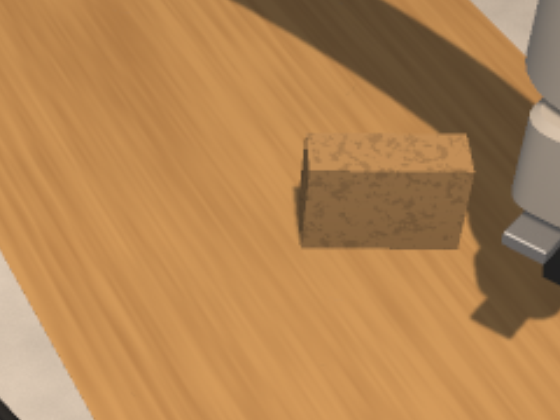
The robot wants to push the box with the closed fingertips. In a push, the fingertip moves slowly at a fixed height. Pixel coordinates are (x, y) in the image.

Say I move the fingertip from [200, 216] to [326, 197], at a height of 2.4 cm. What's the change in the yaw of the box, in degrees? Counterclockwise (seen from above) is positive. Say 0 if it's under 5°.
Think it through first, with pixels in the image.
In the image, it goes mostly right.
The center of mass is at [382, 191]. Projected to the push's height, it's at [383, 186].
The push's line passes through the center of mass.
Pushing right, through the center of mass, slides it with almost no turn.
Answer: 0
